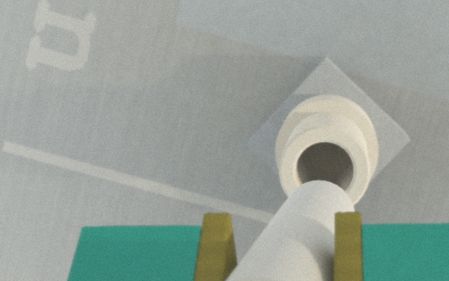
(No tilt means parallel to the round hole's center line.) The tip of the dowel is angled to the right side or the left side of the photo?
It is angled to the right side.
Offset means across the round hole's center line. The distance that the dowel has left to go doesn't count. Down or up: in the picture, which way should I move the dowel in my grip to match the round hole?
up
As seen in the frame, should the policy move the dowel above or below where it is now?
Above
